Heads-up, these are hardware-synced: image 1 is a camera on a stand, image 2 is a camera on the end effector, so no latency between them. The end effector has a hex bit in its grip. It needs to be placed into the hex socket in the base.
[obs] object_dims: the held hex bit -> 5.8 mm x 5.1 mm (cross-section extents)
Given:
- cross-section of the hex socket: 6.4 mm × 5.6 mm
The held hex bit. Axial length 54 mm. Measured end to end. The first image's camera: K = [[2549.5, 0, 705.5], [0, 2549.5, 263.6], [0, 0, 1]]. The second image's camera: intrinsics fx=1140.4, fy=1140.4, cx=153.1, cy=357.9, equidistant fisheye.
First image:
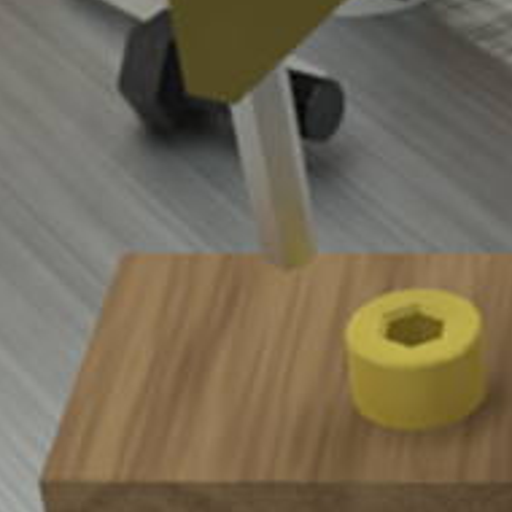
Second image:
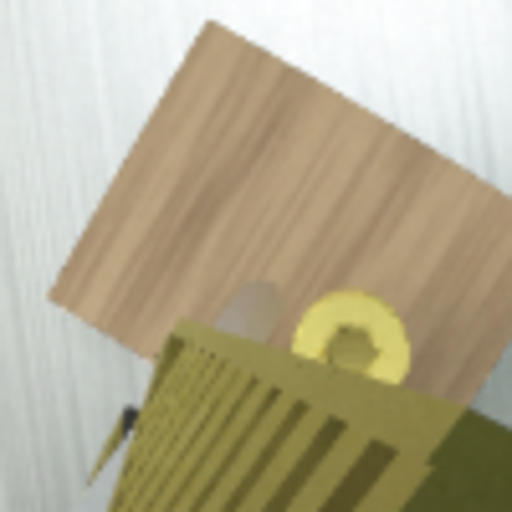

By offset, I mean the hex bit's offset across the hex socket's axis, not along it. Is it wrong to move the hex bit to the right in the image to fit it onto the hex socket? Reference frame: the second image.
No
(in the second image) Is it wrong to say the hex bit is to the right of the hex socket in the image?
Yes
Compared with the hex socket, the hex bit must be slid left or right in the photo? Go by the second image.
Right
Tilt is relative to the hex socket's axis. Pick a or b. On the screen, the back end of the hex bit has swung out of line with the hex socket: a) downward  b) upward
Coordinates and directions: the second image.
a
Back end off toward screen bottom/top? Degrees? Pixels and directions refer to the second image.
Toward screen bottom, 13°
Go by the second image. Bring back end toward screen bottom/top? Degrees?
Toward screen top, 13°
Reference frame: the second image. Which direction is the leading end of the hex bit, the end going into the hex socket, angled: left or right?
right
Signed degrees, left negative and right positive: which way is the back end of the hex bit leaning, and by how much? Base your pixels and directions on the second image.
-8°
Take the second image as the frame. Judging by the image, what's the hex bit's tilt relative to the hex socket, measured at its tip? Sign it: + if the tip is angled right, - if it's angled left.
8°
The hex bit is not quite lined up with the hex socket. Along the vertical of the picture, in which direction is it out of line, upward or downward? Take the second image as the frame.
Upward
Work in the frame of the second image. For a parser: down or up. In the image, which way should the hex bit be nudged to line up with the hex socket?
down
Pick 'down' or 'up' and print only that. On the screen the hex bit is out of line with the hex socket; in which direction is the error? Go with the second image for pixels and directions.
up
